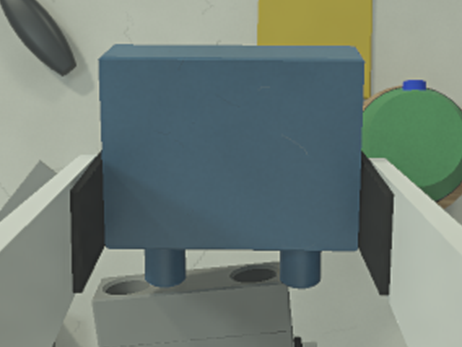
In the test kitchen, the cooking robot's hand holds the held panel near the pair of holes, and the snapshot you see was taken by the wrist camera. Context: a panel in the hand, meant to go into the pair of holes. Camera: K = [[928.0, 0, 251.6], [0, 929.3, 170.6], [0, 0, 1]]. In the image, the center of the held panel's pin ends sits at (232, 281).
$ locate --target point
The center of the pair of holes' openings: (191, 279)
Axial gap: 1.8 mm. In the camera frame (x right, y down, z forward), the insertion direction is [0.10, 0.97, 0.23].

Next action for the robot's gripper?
Tilt the panel's rear end 6° left and 3° to the far side, pivoting on its leading end. Shift the panel 7.8 mm left and 9.0 mm to the far side. Then guide it straight in.
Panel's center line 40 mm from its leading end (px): (232, 66)
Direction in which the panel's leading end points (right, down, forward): [-0.01, 0.96, 0.27]
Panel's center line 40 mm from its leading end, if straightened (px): (209, 66)
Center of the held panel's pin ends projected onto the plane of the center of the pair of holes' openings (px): (233, 290)
